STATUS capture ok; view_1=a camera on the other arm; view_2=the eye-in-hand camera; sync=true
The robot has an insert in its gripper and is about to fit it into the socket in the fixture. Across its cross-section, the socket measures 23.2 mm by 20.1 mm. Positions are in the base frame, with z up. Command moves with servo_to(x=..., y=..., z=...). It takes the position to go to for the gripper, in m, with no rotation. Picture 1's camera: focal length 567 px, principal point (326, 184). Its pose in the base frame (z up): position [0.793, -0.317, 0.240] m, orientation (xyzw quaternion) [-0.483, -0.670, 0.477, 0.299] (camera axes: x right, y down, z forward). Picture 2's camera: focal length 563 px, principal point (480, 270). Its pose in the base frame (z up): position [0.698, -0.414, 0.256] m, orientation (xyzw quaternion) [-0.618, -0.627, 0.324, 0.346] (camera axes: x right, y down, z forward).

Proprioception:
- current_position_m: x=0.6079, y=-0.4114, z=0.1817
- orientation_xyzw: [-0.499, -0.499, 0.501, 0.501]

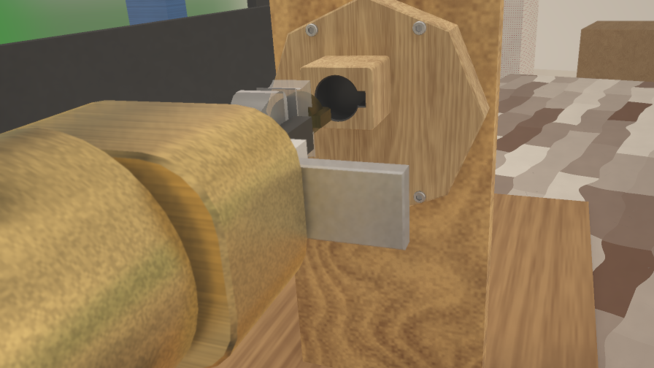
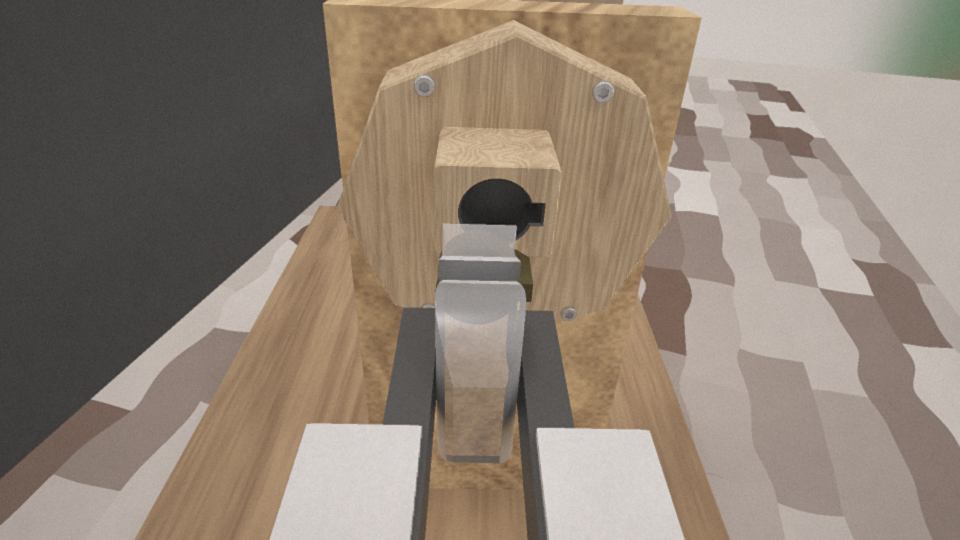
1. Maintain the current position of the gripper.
servo_to(x=0.6079, y=-0.4114, z=0.1817)
